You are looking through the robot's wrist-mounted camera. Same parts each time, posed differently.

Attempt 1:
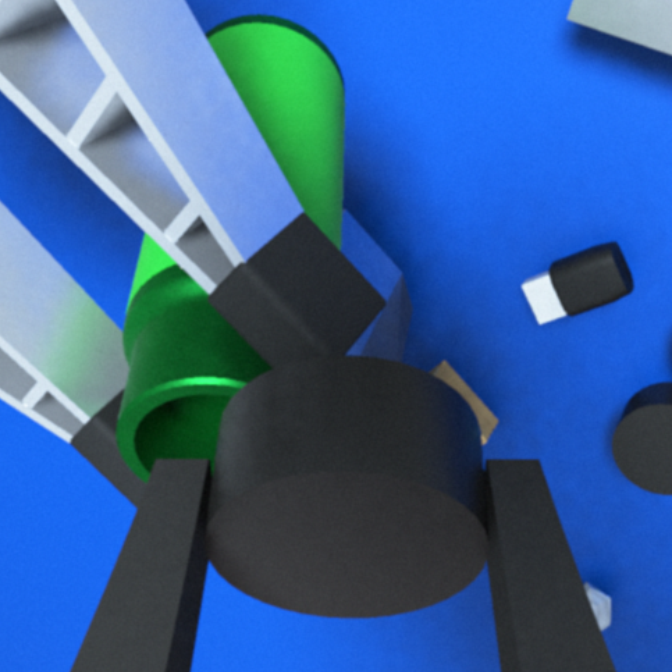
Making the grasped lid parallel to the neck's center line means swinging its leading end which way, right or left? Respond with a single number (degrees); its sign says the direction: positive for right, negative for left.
0

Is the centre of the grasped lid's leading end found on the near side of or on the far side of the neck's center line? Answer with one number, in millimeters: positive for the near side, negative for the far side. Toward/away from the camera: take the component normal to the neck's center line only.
18.9

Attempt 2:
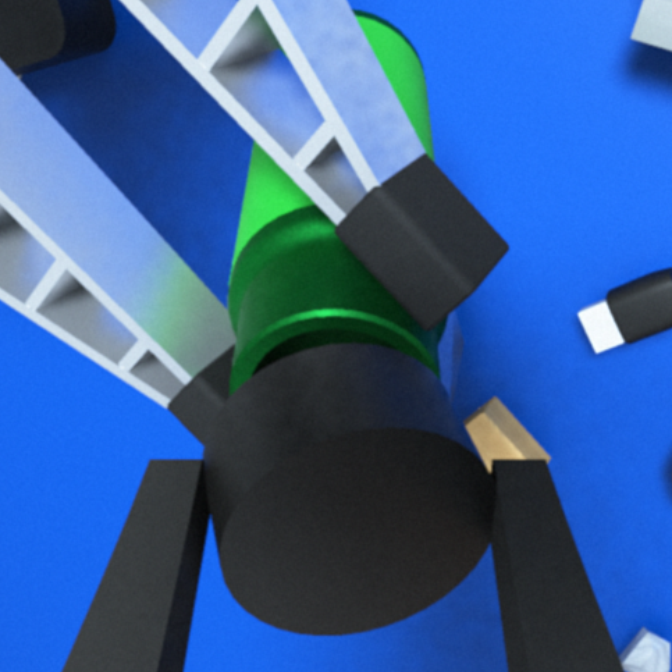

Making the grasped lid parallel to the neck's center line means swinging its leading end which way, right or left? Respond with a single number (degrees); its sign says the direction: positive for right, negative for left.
14

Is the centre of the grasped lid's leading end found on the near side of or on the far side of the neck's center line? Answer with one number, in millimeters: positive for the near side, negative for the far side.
3.0

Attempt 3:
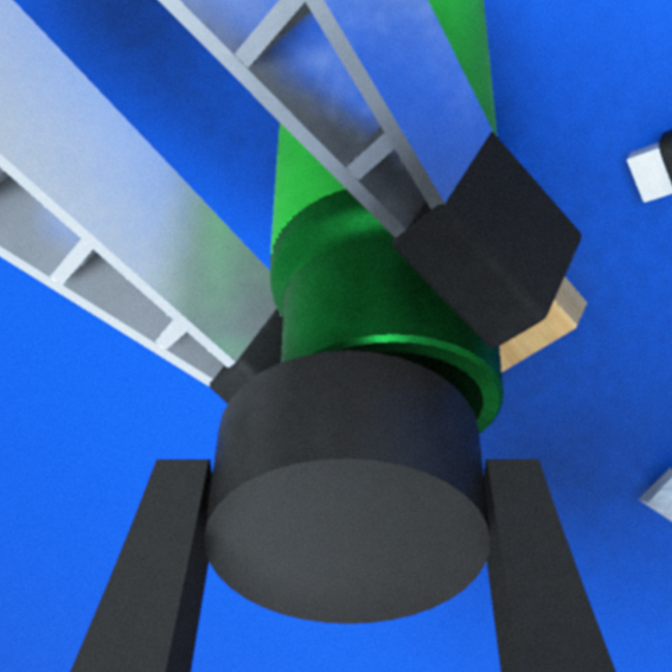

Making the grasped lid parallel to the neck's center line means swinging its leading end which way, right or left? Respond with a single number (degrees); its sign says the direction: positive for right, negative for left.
0

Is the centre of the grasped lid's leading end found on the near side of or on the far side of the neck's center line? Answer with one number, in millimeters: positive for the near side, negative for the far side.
1.9

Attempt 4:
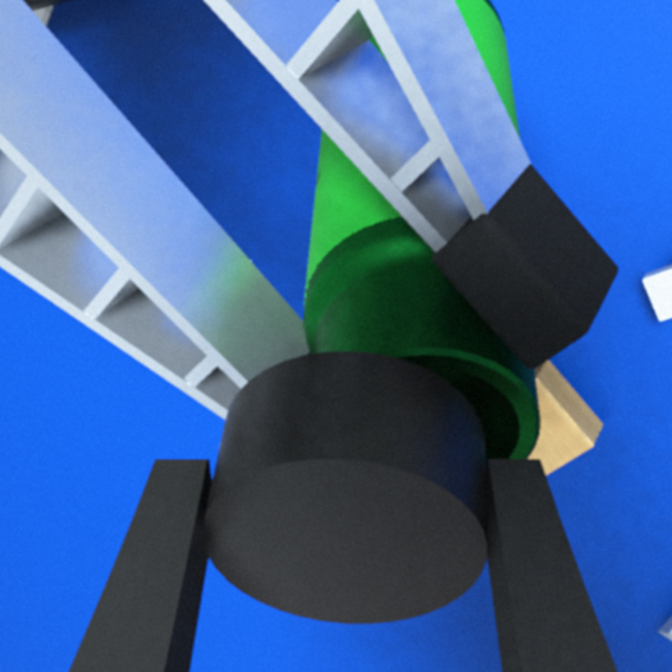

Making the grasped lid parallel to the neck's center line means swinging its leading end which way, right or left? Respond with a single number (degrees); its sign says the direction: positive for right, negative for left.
-2

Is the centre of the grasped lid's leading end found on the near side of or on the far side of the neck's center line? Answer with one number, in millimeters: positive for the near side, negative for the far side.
0.7

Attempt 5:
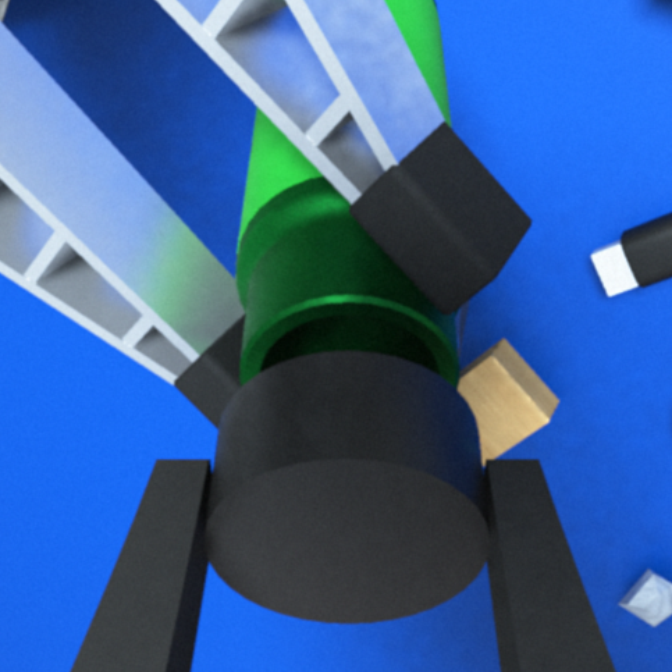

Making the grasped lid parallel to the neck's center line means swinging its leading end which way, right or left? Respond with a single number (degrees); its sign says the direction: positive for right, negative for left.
0

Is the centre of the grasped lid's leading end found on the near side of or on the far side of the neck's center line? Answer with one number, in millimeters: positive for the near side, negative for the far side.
0.0

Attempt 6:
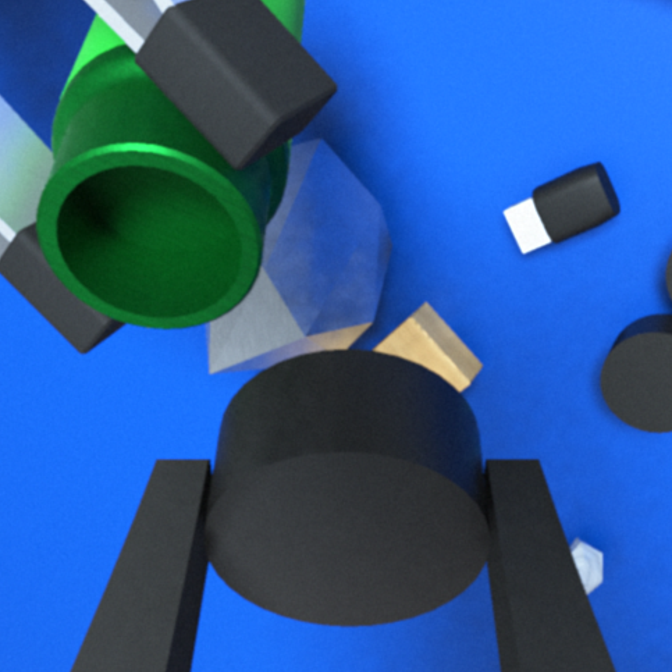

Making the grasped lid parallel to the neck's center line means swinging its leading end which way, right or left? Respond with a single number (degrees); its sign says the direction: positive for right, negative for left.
-1

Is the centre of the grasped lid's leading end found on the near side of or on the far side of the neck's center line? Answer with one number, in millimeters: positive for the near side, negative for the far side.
-9.8

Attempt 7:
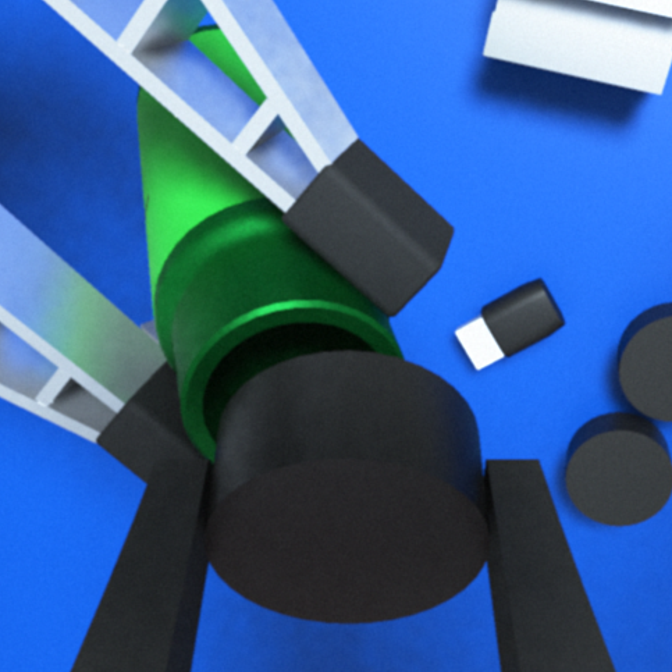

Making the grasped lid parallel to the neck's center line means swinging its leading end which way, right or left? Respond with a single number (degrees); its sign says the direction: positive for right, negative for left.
-13

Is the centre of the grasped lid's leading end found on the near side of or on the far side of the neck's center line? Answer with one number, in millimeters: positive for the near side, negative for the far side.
-4.3

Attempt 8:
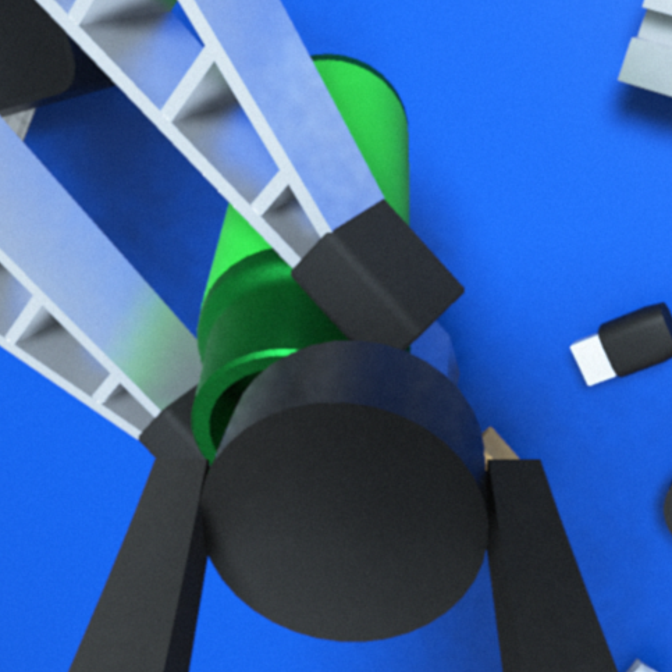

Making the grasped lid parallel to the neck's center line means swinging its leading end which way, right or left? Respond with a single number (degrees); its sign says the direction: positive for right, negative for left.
-4

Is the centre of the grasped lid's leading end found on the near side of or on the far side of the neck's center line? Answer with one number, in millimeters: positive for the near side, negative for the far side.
9.6
